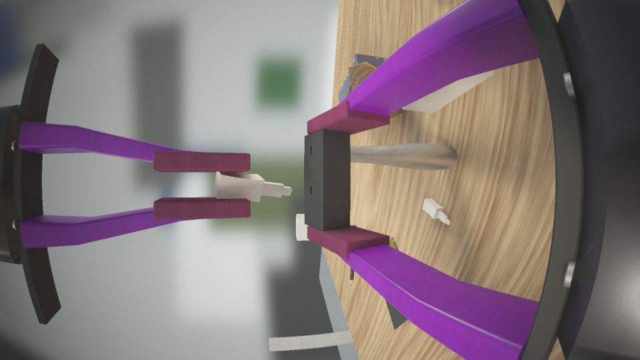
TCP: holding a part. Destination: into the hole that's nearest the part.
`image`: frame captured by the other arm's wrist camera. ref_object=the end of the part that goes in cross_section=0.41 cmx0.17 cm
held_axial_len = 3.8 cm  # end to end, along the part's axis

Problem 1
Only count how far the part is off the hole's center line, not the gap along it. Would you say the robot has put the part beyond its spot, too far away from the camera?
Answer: Yes
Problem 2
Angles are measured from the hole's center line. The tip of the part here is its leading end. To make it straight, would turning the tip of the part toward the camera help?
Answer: Yes
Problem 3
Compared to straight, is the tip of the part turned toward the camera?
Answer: No
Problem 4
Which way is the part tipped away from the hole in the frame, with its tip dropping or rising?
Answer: dropping
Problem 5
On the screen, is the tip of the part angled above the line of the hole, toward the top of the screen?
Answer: No
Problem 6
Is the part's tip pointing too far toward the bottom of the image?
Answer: Yes
